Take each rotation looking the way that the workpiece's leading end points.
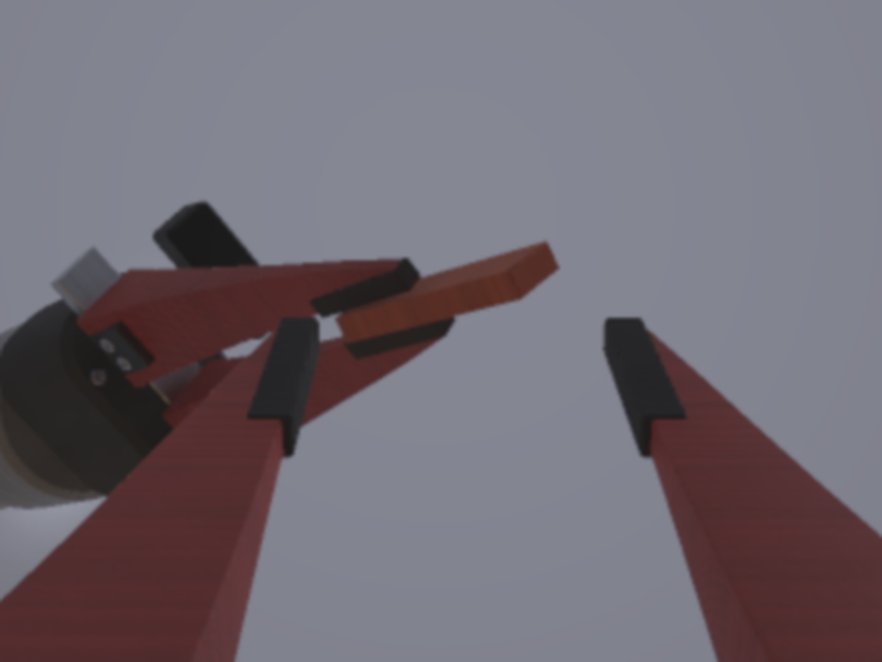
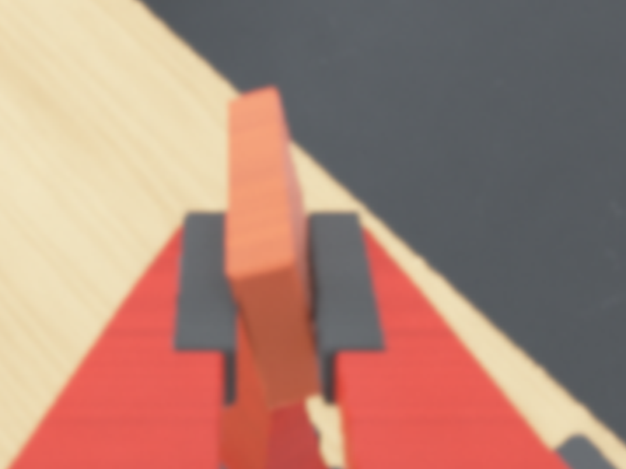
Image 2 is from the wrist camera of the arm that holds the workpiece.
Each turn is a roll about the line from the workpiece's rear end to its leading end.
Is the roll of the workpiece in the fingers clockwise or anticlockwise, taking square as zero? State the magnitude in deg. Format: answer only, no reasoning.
15° anticlockwise
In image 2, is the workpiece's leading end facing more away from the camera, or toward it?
away
